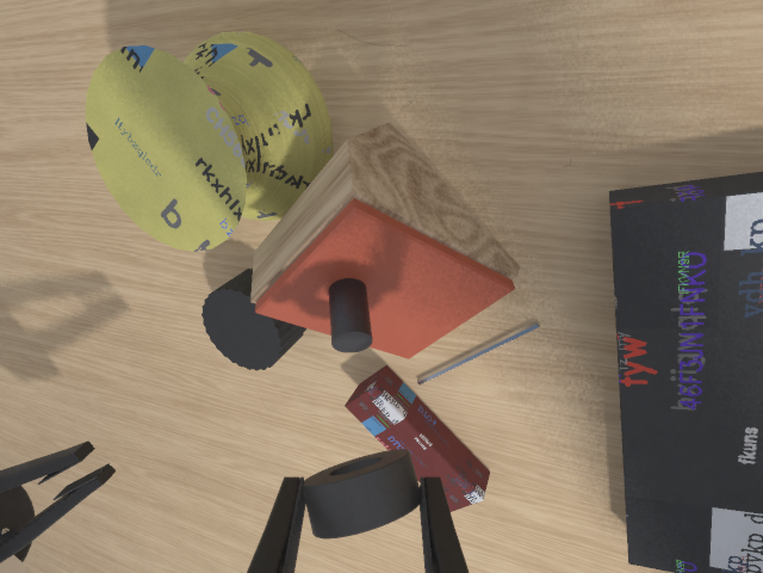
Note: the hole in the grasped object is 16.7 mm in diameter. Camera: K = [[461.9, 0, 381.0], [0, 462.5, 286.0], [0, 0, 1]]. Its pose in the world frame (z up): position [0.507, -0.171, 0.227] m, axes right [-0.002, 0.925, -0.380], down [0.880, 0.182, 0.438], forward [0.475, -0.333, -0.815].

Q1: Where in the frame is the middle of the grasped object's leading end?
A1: (356, 466)
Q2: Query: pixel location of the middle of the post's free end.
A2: (352, 342)
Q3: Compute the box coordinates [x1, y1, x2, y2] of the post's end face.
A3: [331, 331, 372, 352]
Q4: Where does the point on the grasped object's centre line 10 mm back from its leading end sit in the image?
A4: (364, 500)
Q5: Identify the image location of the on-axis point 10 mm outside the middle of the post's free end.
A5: (354, 367)
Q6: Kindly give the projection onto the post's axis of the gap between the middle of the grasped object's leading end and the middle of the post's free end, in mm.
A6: 43.2 mm
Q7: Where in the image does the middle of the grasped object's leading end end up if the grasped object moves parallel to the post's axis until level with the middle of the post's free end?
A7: (346, 342)
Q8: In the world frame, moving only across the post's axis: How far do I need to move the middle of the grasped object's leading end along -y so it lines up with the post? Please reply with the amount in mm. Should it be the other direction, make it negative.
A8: -1.8
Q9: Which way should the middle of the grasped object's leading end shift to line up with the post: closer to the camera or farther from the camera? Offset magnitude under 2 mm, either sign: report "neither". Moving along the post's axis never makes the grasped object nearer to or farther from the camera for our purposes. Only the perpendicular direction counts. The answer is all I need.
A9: neither
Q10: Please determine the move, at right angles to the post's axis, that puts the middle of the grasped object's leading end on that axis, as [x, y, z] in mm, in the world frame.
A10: [0.1, 1.8, -1.1]
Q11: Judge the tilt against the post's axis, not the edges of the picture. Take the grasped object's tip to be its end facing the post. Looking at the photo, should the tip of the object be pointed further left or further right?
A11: It should be pointed further right.
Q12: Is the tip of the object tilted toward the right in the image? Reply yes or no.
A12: no
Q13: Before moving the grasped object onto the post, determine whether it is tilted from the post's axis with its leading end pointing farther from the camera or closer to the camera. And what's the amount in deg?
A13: Closer, 25°
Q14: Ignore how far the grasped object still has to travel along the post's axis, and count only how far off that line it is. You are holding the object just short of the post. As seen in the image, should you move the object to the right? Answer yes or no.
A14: Yes
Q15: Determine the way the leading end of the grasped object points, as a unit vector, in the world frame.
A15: [-0.74, -0.49, -0.47]
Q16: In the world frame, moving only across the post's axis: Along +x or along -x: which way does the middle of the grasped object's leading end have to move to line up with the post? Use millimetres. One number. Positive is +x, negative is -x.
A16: 0.1
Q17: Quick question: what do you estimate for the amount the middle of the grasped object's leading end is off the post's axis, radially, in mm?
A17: 2.1 mm
